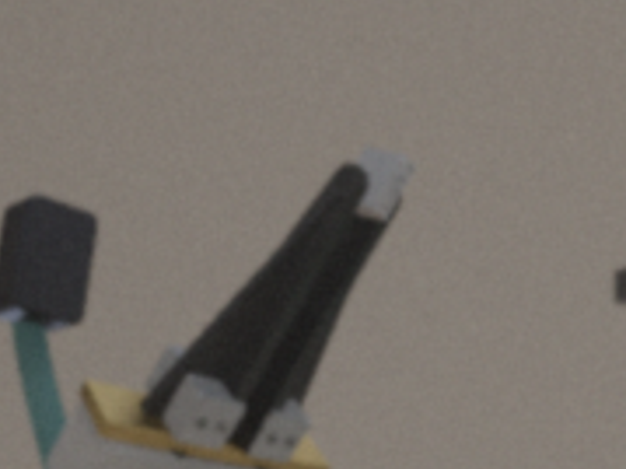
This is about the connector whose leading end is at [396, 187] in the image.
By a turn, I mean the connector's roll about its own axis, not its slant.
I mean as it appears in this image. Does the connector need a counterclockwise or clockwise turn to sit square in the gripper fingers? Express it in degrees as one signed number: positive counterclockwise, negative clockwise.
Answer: 15

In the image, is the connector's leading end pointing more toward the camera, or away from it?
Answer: Toward

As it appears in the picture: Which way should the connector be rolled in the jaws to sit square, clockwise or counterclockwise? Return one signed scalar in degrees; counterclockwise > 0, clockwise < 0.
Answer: 15

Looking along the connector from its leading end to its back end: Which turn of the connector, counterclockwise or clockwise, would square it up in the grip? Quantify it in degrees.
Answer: 15 deg counterclockwise
